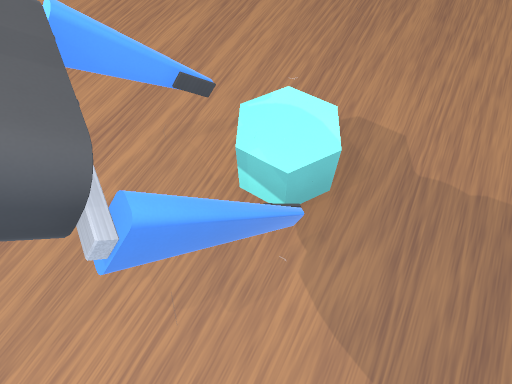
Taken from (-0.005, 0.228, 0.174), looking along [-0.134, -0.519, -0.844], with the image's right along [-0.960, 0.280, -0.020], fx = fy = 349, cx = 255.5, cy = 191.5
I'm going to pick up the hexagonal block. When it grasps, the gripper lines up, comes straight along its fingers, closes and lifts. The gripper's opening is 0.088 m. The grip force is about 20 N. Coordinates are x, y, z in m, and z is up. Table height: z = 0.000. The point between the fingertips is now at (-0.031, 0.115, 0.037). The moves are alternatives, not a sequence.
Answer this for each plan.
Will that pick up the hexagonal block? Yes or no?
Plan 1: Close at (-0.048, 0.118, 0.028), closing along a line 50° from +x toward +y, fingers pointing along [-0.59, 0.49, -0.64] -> Yes
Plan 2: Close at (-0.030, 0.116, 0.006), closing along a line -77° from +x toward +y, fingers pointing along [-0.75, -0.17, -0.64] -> No
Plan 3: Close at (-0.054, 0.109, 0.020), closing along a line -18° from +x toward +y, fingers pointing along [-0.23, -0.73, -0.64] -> Yes
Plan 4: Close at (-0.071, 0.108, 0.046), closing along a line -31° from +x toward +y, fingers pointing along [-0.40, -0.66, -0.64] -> No
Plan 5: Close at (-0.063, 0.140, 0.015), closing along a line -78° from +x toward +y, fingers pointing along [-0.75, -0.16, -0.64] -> No
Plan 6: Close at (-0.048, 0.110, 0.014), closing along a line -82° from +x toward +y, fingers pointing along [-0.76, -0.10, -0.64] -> Yes
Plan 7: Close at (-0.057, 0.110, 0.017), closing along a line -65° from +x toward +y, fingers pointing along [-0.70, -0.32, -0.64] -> Yes
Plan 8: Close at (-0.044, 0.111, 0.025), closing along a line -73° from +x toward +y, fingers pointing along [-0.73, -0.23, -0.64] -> Yes
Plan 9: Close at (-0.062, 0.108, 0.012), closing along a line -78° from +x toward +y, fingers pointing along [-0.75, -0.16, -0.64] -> Yes
